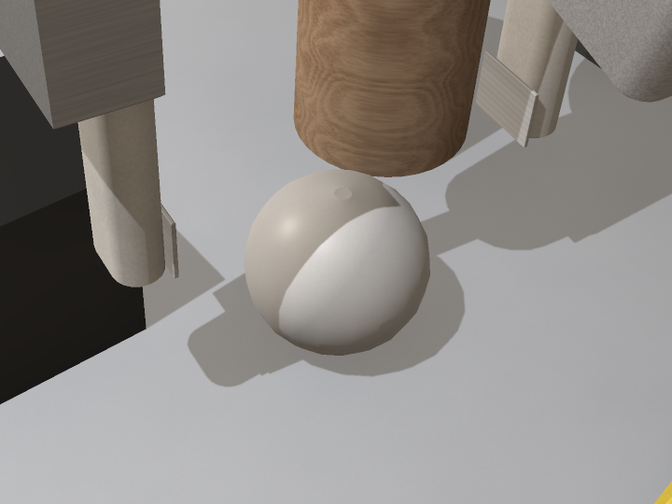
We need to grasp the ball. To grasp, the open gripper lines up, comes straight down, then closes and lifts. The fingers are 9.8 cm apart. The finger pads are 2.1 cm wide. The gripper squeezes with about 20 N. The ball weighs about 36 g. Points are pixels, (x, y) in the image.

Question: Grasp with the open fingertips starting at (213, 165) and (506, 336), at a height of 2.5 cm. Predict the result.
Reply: It's held firmly, and lifts cleanly.
